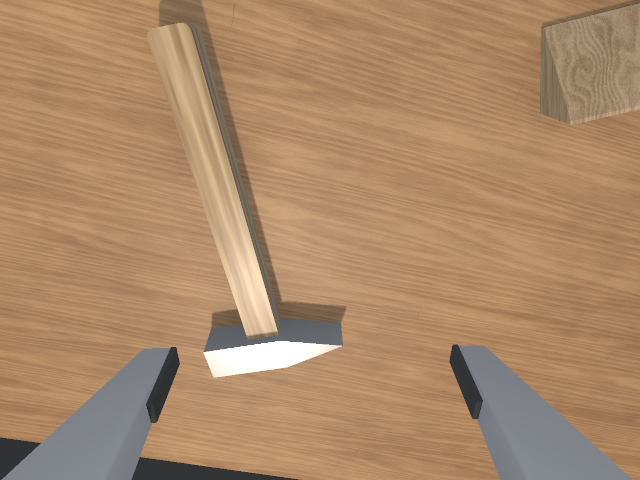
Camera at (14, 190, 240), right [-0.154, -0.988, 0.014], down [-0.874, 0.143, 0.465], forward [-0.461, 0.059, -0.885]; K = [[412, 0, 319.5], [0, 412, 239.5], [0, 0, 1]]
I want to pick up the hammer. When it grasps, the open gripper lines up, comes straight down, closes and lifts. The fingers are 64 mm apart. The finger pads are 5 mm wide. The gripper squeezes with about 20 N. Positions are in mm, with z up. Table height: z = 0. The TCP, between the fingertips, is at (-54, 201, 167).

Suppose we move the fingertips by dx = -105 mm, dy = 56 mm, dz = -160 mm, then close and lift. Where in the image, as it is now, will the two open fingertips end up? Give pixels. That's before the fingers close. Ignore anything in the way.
(214, 313) and (305, 313)

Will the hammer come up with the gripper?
Yes.
